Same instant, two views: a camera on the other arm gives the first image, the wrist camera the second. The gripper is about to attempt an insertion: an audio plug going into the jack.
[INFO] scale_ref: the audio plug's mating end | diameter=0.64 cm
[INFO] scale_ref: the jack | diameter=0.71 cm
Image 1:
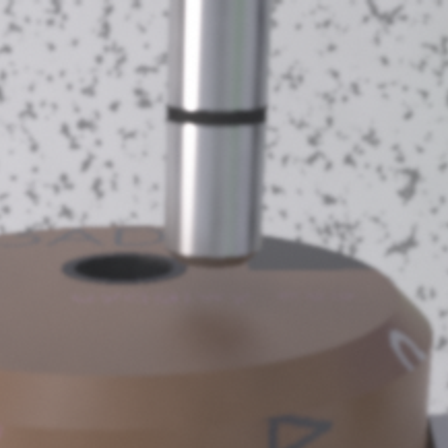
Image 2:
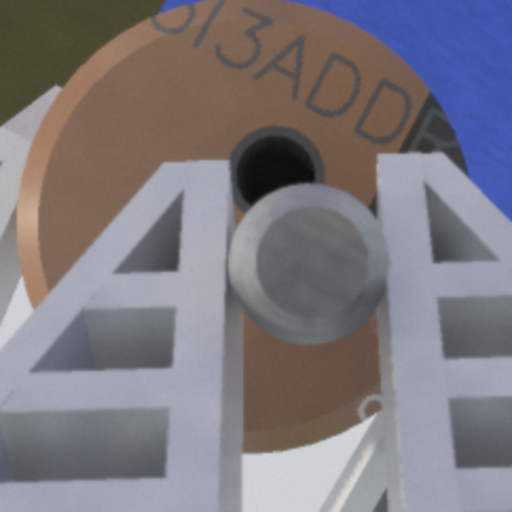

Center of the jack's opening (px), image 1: (124,268)
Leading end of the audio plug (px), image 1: (212,260)
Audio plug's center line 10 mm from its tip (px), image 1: (217,103)
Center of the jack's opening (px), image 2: (275,175)
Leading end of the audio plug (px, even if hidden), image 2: (297,271)
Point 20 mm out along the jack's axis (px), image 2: (268,163)
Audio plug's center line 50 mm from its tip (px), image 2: (311,262)
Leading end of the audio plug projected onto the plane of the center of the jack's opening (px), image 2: (297,271)
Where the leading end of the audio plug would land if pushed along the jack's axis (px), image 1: (211,293)
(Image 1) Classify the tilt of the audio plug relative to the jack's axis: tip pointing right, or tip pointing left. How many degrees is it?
Left, 1°
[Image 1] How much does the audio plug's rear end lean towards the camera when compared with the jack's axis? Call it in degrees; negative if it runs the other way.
-2
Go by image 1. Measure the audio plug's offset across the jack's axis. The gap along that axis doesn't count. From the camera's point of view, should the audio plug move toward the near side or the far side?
Toward the far side.
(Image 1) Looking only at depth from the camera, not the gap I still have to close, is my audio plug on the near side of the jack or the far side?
It's on the near side.
